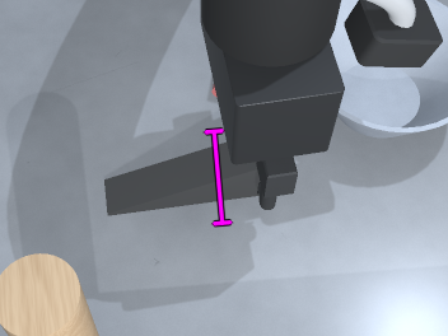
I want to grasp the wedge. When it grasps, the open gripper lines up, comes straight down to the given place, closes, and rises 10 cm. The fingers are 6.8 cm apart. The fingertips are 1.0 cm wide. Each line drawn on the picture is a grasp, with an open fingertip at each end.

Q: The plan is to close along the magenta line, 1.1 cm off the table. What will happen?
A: It's held firmly, and lifts cleanly.
